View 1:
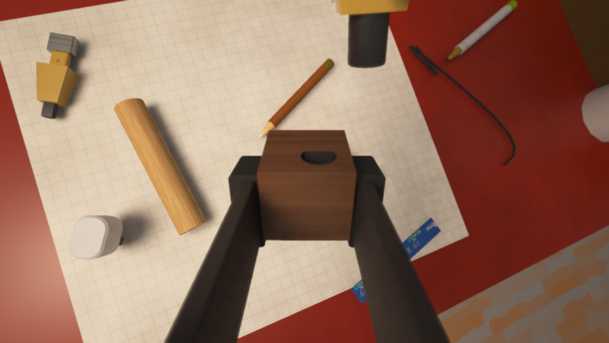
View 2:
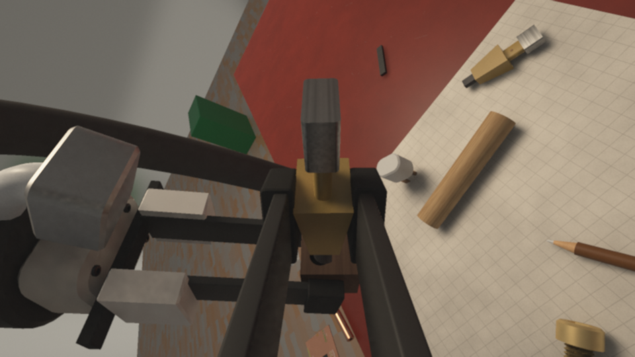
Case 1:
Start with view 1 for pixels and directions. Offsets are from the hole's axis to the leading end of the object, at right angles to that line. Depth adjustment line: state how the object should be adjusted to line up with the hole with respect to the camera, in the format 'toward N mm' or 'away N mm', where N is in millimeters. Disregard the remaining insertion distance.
toward 3.7 mm
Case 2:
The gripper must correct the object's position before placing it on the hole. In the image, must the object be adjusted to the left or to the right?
To the left
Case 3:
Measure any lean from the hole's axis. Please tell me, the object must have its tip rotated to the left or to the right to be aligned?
To the left.
